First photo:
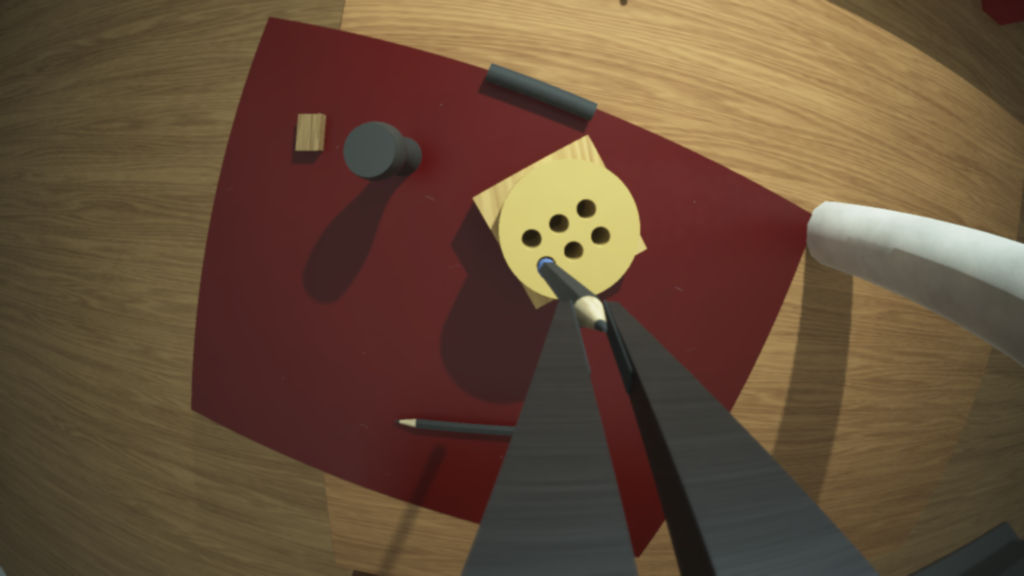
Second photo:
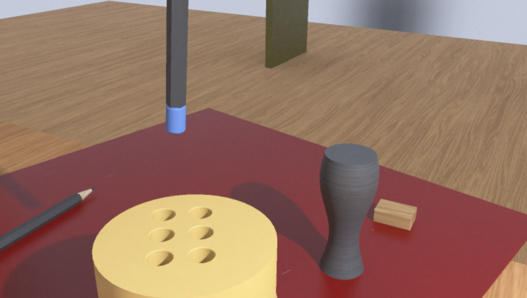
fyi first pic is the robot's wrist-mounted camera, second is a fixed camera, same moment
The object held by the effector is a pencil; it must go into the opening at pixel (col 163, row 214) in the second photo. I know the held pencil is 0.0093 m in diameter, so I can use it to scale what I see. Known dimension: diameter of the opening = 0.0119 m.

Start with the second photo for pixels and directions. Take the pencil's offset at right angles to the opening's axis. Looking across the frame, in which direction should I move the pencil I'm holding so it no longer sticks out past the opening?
To the left.
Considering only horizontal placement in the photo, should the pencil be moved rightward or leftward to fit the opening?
It should be moved leftward.
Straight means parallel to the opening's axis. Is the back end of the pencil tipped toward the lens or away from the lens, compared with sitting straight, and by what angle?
Toward the lens, 3.9°
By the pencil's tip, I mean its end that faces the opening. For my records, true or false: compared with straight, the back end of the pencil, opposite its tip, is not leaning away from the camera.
True
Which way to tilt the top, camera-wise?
Away from the camera.
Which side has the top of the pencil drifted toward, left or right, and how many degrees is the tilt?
Right, 3.9°
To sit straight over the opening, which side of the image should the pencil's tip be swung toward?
Right
